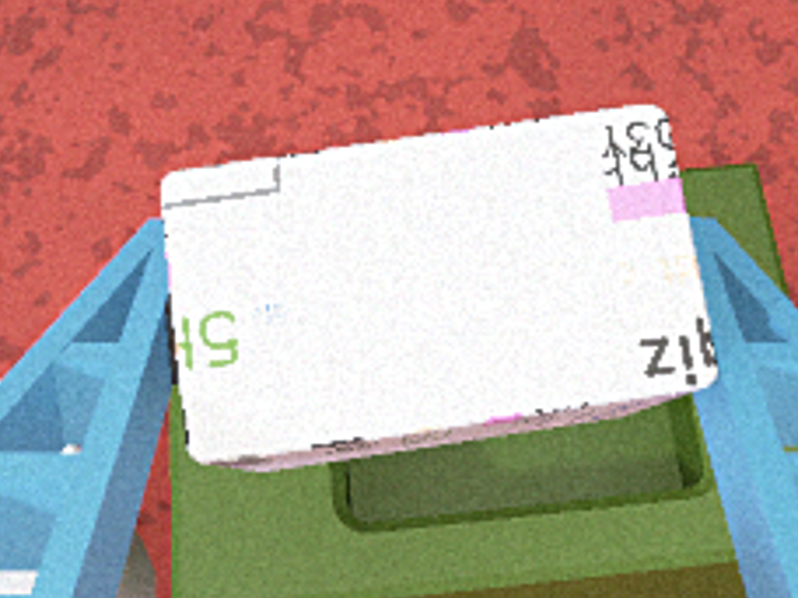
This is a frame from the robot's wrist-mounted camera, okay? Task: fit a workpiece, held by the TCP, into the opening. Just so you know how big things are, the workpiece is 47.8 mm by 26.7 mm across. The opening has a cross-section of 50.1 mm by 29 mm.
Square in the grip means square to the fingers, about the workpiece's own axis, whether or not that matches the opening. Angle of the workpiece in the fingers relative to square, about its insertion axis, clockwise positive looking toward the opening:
-9°
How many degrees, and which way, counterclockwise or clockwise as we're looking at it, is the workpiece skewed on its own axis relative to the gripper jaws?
9 degrees counterclockwise
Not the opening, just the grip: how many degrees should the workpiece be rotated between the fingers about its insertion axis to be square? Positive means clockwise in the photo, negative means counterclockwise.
9°
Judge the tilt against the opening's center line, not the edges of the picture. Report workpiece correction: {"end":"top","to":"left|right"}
{"end":"top","to":"left"}
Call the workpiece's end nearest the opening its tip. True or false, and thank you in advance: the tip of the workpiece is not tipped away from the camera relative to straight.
False
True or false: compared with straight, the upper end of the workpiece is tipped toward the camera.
True
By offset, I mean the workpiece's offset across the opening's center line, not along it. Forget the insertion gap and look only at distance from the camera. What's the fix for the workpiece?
Move it away from the camera.
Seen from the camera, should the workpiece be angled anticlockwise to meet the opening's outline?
No
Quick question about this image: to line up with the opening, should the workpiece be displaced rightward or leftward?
It should be displaced rightward.
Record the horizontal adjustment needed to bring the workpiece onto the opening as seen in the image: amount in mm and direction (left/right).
12 mm right
